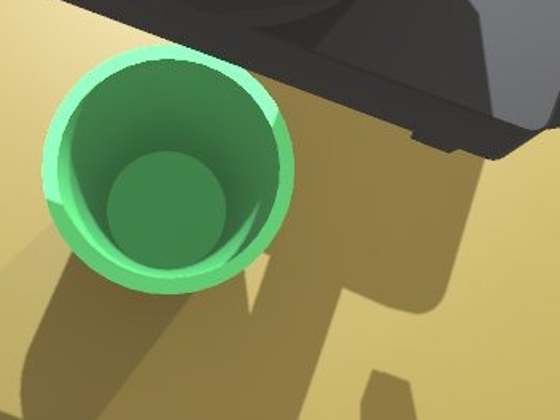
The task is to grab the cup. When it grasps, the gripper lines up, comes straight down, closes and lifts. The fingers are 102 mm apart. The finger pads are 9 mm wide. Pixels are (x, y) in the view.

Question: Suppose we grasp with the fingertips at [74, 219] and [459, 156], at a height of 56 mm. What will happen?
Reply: A finger hits the cup on the way in.
